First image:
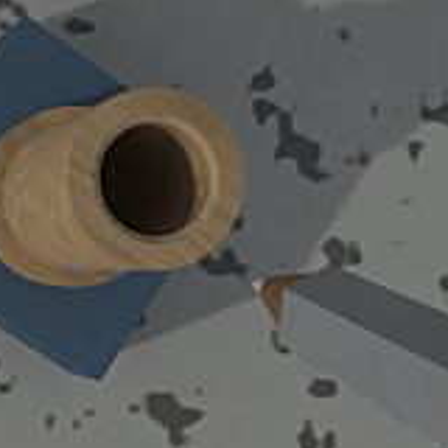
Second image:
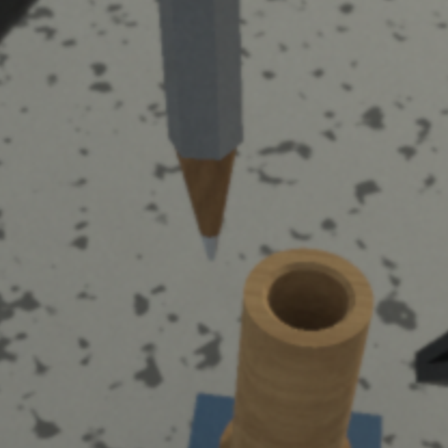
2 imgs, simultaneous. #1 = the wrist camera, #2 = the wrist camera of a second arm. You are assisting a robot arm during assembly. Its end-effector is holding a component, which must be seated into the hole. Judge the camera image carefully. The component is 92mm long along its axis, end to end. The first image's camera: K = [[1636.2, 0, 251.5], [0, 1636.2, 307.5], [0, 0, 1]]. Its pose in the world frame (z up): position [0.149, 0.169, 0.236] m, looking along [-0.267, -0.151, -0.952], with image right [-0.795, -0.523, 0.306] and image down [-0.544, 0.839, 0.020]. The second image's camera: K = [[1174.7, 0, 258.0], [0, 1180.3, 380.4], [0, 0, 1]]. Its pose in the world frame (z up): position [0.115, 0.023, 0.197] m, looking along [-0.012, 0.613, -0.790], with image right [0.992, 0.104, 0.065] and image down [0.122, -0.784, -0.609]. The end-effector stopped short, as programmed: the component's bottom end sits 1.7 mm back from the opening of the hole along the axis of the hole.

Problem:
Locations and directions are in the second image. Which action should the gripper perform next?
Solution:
Swing the component's rear end 5° right and 7° to the near side, pivoting on its leading end. Move the component 14.6 mm right and 3.8 mm to the near side. Then slide it straight in.
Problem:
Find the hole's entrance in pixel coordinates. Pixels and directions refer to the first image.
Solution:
(157, 178)
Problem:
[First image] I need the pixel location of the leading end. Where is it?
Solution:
(258, 283)
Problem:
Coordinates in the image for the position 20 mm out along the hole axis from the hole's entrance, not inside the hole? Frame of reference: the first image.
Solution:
(211, 166)
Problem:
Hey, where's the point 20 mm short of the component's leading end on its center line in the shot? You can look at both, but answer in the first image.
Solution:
(324, 317)
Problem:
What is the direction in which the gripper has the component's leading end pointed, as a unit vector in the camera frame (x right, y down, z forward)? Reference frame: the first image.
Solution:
[-0.31, -0.17, 0.94]
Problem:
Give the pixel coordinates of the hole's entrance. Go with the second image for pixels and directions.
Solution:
(308, 295)
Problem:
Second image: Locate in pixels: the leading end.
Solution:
(211, 258)
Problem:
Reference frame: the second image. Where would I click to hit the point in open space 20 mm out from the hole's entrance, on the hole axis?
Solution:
(323, 193)
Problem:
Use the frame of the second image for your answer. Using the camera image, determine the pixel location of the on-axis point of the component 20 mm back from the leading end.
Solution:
(205, 140)
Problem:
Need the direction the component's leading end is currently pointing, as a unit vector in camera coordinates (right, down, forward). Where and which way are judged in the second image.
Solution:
[0.01, 0.71, 0.70]
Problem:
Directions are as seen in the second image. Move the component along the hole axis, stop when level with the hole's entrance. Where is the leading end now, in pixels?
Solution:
(211, 266)
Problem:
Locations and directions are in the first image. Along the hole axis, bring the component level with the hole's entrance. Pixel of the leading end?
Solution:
(253, 283)
